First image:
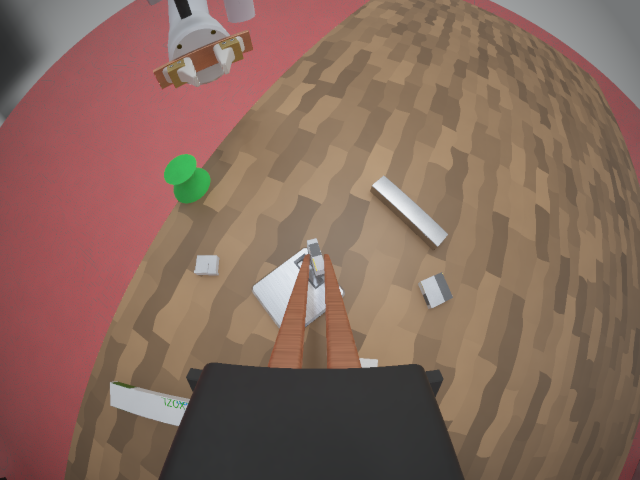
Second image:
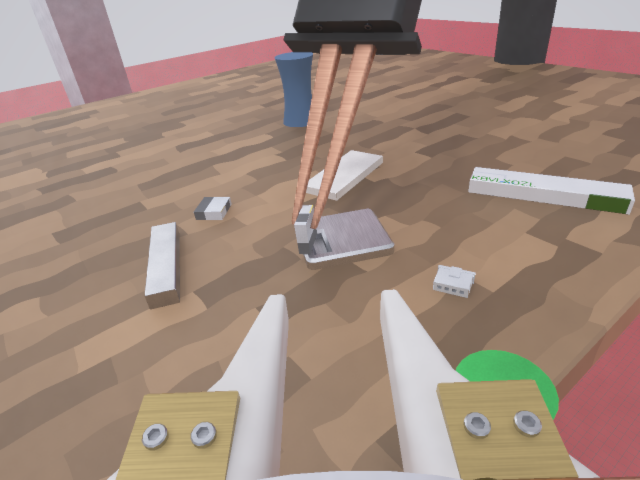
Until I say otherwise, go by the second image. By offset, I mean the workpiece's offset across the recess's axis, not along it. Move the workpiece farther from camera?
Yes

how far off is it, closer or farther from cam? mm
closer, 3.1 mm

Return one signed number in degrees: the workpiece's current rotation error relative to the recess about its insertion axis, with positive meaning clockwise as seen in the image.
22

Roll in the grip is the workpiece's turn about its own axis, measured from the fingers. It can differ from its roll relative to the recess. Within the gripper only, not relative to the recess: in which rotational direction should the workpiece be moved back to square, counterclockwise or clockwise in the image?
Clockwise

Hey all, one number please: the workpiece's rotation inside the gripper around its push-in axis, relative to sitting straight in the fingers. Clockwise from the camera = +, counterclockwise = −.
-17°

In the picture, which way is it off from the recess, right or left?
left

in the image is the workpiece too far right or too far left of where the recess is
too far left
